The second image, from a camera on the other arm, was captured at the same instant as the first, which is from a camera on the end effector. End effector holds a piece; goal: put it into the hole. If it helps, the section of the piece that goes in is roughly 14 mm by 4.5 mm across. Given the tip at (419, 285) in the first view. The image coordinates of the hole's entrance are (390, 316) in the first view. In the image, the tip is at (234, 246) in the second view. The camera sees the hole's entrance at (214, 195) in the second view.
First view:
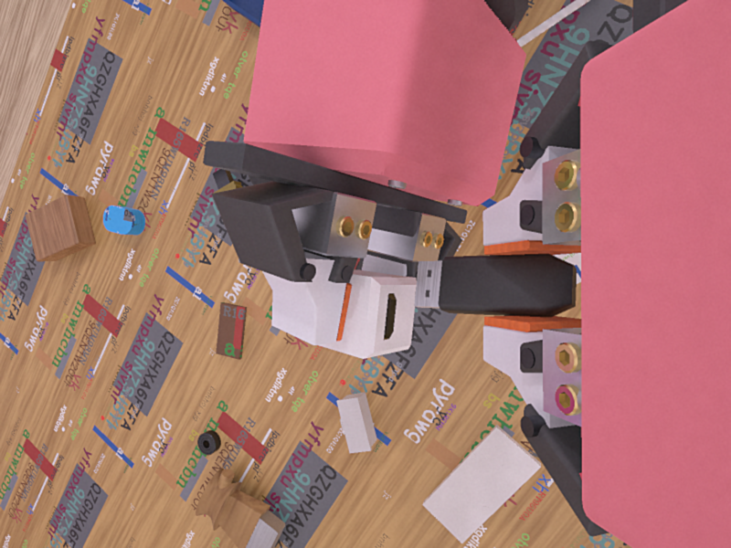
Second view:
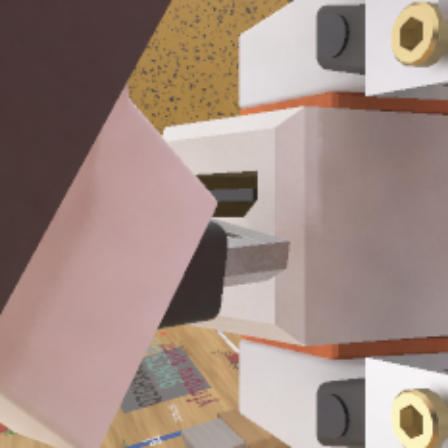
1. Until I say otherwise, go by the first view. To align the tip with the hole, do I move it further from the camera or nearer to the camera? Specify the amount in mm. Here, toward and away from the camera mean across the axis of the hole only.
nearer, 4.0 mm
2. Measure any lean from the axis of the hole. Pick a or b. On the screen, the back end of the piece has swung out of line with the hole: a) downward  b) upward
b
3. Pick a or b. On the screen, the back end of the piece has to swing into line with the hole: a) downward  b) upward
a
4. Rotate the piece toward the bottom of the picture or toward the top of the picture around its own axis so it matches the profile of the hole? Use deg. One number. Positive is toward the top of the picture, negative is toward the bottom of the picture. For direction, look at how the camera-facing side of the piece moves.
-12
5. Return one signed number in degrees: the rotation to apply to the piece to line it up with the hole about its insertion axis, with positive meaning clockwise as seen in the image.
-12
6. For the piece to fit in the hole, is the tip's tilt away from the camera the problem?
No
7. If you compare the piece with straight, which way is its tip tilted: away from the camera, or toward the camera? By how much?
Toward the camera, 3 degrees
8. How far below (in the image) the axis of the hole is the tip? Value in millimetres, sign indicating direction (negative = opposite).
-11.2
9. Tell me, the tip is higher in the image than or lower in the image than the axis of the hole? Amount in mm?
higher, 11.2 mm
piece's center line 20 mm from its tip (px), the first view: (481, 285)
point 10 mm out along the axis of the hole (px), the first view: (417, 322)
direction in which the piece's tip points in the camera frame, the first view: [-0.83, 0.00, 0.56]
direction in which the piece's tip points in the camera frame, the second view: [0.85, -0.07, 0.51]
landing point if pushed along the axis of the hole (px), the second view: (279, 245)
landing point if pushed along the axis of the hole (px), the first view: (403, 282)
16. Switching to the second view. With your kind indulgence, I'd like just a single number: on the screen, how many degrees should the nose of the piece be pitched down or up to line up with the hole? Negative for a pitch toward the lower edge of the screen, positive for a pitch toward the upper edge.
-4°
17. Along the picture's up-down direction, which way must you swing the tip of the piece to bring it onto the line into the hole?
Downward
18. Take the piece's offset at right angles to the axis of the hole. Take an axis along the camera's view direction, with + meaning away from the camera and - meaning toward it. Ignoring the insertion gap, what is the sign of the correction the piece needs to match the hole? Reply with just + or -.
+
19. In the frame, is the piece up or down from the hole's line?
It's down from the line in the frame.
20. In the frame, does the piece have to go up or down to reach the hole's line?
It has to go up in the frame.
